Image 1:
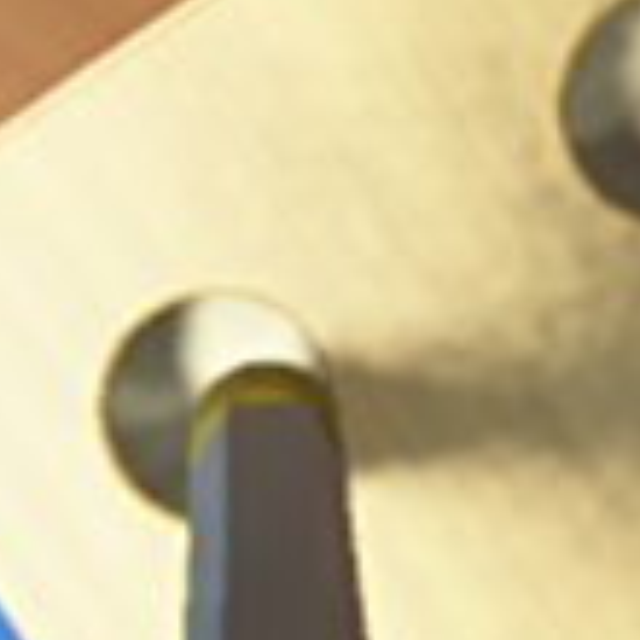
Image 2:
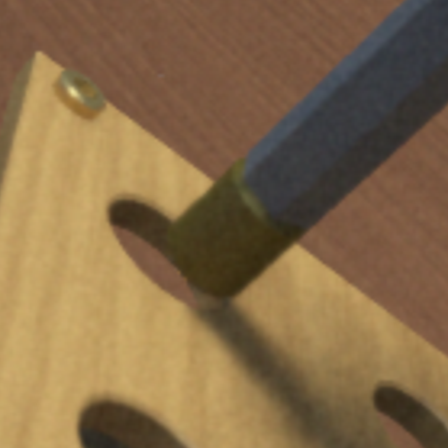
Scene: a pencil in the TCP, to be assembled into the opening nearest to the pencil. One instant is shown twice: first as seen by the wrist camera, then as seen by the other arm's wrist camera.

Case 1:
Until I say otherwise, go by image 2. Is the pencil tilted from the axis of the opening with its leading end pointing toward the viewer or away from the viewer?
Away

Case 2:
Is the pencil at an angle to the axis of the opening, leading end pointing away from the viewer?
Yes

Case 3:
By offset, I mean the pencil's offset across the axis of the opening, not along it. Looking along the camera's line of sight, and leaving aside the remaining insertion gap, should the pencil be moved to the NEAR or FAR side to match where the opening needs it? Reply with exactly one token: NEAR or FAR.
FAR

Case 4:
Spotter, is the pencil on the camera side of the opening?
Yes

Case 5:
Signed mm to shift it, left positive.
3.1 mm

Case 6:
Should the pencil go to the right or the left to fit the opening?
It should go to the left.
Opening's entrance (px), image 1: [216, 410]
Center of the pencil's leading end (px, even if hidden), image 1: [266, 427]
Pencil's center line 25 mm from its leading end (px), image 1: [270, 518]
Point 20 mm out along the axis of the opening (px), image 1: [192, 443]
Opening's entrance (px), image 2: [169, 251]
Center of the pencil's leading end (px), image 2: [199, 264]
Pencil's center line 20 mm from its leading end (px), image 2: [331, 140]
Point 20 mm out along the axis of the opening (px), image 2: [299, 116]
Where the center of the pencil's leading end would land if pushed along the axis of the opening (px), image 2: [187, 277]
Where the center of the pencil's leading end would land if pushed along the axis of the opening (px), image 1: [268, 424]

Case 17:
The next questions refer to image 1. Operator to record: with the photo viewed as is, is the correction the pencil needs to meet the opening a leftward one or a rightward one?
Leftward

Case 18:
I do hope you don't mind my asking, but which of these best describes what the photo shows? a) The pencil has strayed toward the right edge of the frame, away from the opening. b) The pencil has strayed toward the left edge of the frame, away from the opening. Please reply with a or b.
a
